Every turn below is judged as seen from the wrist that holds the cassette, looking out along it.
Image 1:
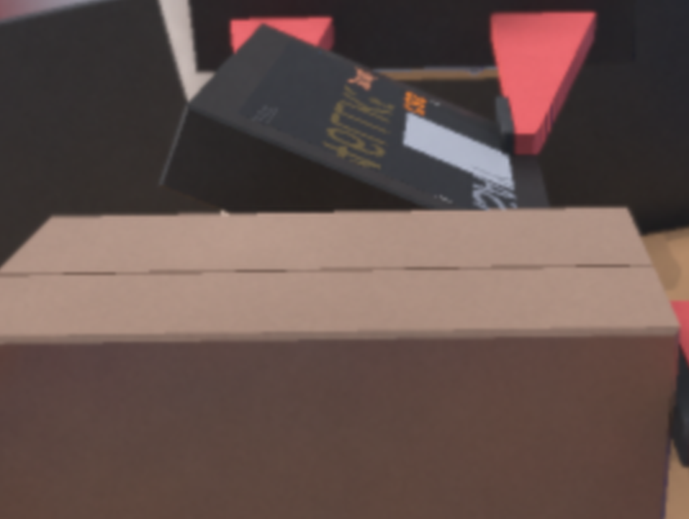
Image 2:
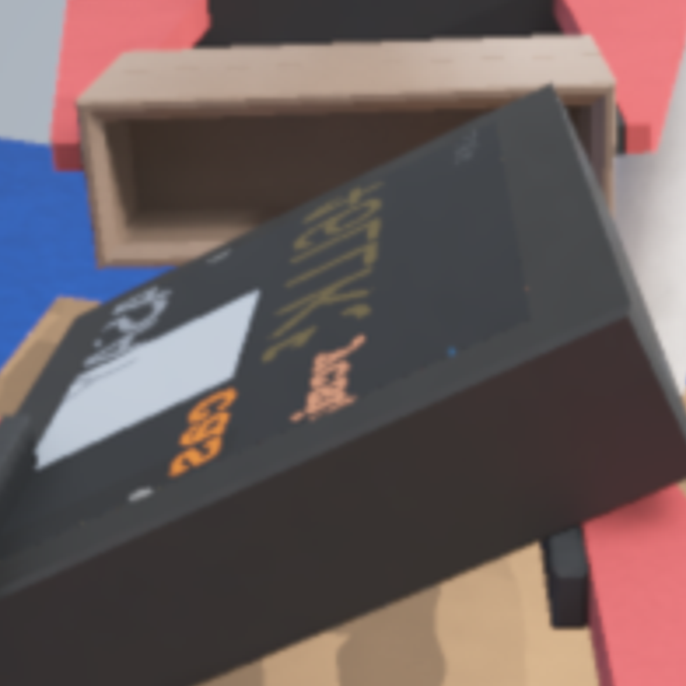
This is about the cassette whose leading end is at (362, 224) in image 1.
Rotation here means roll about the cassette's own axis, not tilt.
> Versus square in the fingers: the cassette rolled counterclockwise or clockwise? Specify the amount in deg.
Counterclockwise, 25 deg

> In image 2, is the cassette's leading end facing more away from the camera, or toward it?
Away

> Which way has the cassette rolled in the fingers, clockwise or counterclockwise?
Counterclockwise
